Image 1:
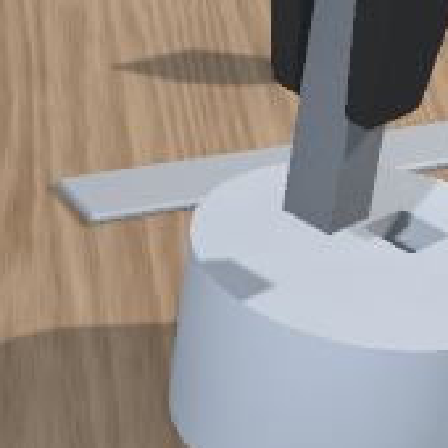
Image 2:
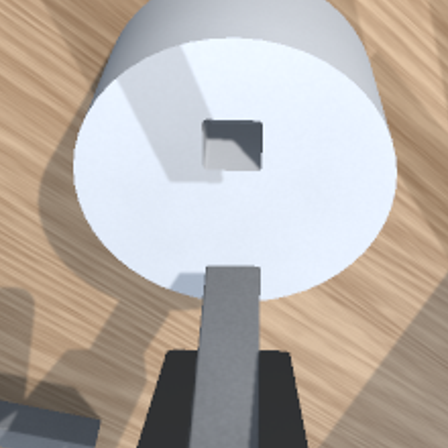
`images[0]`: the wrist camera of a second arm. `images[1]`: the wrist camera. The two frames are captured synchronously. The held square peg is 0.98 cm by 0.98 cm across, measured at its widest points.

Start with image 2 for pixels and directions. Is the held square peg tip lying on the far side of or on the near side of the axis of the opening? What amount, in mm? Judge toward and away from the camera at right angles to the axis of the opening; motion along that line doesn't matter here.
23.2 mm to the far side

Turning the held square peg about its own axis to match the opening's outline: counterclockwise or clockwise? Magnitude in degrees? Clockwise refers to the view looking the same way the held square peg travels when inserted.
1 degree clockwise

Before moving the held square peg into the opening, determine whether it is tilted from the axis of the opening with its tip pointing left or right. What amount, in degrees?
0 degrees

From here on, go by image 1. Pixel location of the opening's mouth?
(406, 231)

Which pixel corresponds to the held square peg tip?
(325, 212)

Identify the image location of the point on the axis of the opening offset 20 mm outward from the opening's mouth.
(427, 122)

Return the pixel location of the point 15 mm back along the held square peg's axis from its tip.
(340, 125)

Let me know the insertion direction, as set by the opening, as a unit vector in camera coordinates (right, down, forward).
[-0.13, 0.87, 0.48]

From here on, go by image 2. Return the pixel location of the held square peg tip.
(233, 285)

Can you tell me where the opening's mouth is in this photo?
(232, 146)

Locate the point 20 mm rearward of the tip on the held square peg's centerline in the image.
(228, 373)

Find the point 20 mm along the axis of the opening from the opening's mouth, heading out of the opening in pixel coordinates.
(227, 215)

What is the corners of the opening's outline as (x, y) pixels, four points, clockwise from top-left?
(201, 119), (263, 120), (261, 171), (203, 170)

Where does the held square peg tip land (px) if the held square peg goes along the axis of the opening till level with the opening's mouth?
(235, 245)

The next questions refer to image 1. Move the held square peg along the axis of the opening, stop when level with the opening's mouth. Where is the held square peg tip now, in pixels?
(315, 275)

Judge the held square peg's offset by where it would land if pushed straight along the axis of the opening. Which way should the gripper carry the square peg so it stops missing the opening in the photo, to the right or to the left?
It should carry it to the right.

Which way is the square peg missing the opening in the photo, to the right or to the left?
It's missing it to the left.
